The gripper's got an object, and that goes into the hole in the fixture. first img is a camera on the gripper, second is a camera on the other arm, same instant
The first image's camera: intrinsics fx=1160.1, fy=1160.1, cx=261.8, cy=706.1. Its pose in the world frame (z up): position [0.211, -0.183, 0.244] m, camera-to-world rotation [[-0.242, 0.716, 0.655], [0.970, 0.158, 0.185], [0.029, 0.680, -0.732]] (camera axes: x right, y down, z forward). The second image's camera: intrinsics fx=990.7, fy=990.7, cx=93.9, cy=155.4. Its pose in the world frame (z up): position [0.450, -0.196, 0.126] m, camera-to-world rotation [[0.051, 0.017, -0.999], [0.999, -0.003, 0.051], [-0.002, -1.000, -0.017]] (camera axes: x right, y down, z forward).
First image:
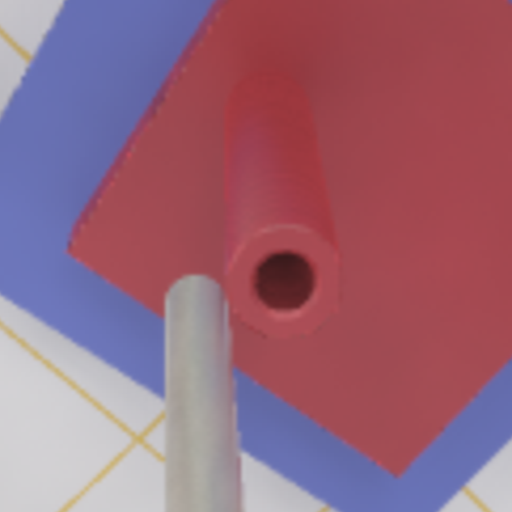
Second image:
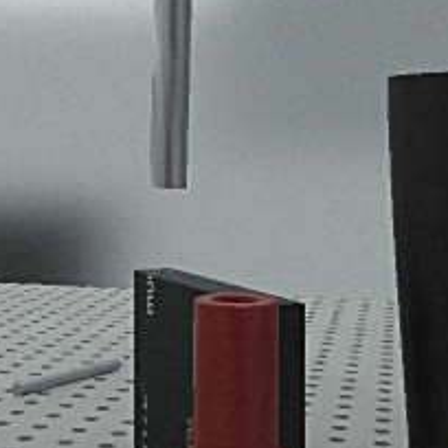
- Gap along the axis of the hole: 20.4 mm
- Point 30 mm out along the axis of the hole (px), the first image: (297, 396)
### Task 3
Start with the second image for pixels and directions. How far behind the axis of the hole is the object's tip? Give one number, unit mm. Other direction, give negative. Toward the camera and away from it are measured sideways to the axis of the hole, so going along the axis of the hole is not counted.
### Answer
1.5
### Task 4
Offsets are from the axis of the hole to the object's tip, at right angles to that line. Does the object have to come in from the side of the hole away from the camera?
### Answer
Yes
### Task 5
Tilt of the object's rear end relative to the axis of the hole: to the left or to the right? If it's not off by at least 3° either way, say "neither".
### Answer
neither
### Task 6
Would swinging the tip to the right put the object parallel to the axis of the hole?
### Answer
Yes
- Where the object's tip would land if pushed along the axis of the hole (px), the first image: (198, 236)
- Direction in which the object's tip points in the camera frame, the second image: [-0.03, 1.00, 0.02]
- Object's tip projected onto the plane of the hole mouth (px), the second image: (167, 296)
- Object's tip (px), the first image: (196, 305)
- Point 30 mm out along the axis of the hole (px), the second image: (236, 135)
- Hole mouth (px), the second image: (236, 299)
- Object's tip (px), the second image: (167, 187)
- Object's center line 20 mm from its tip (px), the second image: (170, 80)
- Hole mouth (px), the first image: (285, 285)
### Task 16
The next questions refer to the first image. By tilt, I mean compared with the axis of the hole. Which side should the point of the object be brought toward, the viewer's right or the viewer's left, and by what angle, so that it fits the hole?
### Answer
The viewer's right, 2°
